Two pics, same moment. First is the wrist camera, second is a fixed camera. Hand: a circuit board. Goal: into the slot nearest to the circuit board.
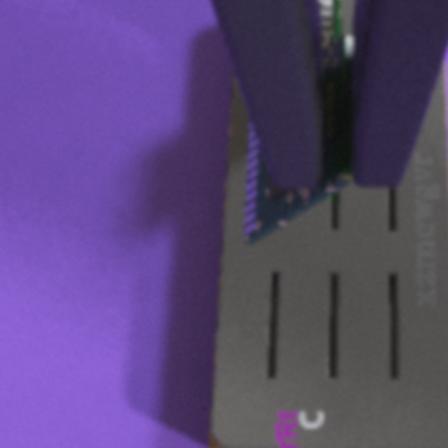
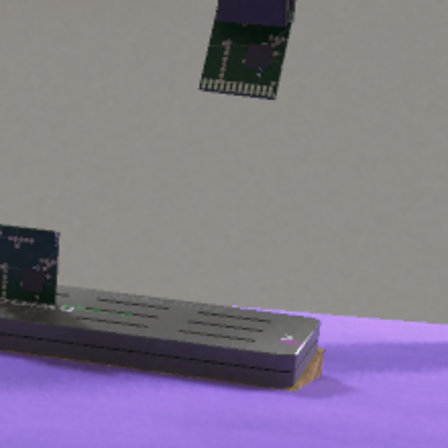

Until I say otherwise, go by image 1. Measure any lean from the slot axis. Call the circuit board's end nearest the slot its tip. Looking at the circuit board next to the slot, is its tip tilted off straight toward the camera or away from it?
Its tip is tilted off away from the camera.

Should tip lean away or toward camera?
toward

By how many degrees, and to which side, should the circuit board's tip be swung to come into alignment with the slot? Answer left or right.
31 degrees, right
